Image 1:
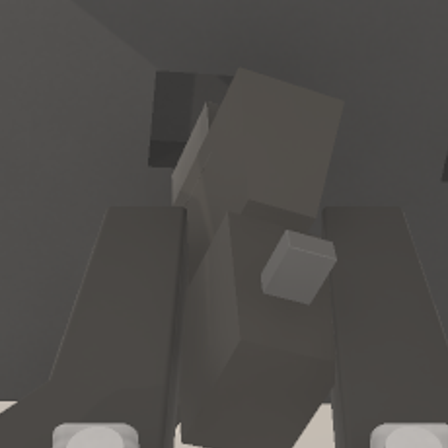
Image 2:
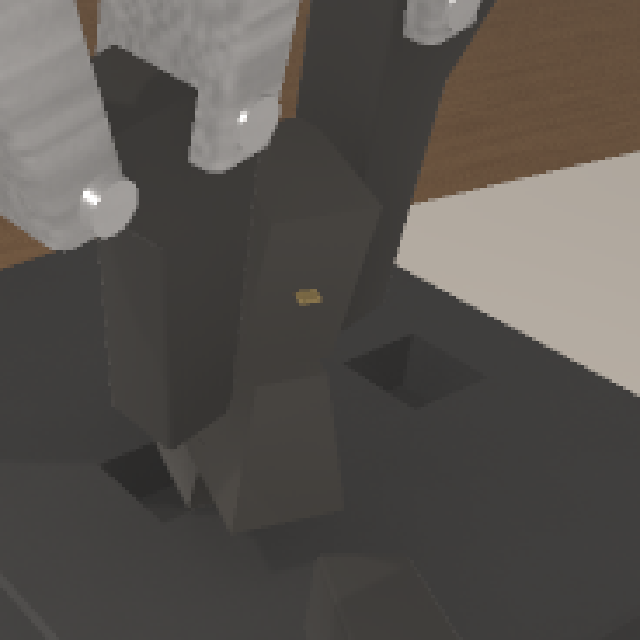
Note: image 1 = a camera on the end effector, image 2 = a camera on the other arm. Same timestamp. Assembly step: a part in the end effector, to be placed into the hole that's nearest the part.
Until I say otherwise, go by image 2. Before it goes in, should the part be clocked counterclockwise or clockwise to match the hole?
counterclockwise
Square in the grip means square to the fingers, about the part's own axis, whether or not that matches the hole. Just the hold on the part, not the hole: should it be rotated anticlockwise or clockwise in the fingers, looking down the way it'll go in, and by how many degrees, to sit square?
Anticlockwise, 23°
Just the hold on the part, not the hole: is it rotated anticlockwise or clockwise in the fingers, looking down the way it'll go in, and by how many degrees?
Clockwise, 23°
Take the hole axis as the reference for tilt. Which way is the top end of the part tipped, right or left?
It's tipped right.
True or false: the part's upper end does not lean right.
false
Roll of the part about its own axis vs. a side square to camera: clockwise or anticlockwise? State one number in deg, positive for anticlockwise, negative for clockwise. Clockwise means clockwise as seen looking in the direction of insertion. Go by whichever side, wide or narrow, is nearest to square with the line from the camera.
33
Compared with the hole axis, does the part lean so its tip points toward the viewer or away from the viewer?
away
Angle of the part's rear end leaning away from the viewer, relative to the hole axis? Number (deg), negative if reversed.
-10
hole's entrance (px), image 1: (203, 122)
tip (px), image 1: (232, 149)
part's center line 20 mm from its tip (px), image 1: (244, 252)
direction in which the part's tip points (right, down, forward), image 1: [-0.08, -0.58, 0.81]
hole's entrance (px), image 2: (174, 473)
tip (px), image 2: (215, 464)
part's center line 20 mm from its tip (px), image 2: (247, 341)
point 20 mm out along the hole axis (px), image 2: (183, 332)
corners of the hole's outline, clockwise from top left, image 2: (98, 464), (184, 428), (252, 483), (163, 523)
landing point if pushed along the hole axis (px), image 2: (215, 474)
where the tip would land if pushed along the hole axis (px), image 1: (231, 144)
